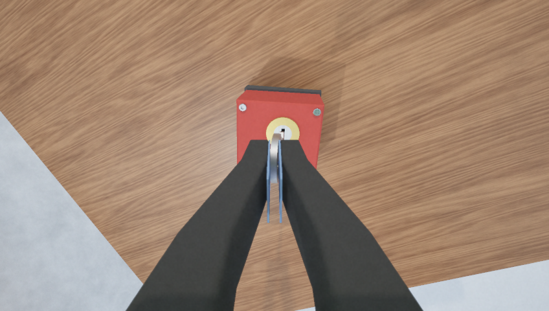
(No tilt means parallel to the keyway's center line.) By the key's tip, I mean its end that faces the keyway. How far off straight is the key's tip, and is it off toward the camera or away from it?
2°, toward the camera

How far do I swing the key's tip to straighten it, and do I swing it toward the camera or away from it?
2°, away from the camera

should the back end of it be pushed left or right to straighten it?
right

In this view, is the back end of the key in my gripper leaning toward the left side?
Yes

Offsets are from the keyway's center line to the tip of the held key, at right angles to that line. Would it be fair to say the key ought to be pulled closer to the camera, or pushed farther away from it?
pushed

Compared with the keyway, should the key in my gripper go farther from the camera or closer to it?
It should go farther from the camera.
